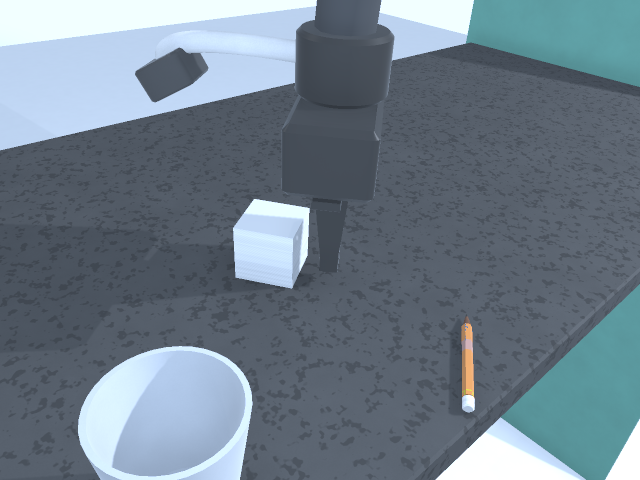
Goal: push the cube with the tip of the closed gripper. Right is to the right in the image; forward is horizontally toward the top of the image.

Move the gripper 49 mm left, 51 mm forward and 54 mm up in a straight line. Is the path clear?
No
